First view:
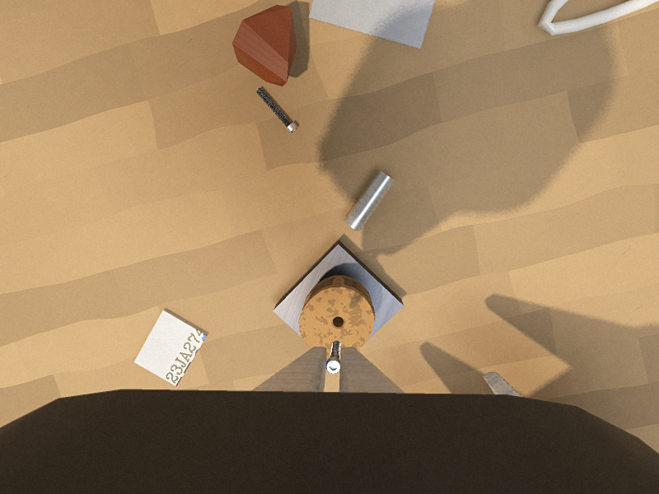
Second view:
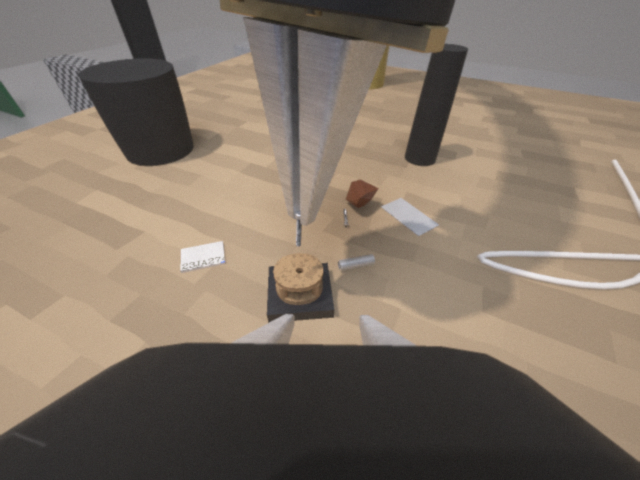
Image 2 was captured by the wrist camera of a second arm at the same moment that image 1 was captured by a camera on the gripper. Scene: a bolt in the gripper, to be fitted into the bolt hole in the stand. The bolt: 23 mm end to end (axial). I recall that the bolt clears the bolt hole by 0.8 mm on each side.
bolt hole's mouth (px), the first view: (338, 322)
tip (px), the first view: (336, 344)
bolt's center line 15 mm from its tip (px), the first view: (334, 358)
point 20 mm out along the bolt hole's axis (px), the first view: (336, 342)
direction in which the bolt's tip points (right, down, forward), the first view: [0.06, -0.09, 0.99]
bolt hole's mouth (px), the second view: (299, 269)
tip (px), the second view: (298, 245)
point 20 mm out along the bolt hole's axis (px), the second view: (298, 248)
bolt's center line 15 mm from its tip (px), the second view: (299, 224)
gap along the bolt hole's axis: 22.1 mm
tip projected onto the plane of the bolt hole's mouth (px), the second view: (300, 269)
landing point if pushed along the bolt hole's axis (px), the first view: (338, 321)
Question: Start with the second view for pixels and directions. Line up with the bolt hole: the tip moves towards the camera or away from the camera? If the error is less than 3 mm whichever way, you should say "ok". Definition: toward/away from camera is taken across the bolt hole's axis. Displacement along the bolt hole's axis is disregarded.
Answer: ok
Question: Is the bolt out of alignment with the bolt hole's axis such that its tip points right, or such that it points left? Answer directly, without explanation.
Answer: left
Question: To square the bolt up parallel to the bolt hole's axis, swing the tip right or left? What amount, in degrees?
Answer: 4° right
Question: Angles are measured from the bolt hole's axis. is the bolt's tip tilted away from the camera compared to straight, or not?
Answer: no
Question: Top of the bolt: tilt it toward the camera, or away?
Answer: Toward
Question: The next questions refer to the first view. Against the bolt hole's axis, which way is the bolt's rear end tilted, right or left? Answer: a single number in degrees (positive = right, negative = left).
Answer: -1
